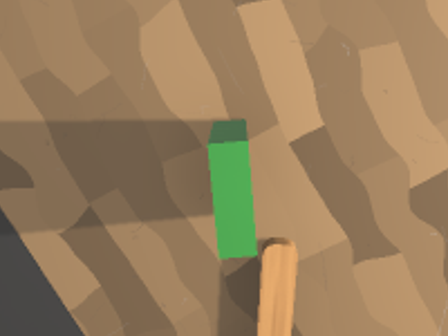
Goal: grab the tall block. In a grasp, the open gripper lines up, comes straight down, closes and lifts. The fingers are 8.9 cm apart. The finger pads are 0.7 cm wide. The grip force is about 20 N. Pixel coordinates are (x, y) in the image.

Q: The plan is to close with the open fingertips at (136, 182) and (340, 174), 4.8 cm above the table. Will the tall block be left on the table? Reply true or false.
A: false
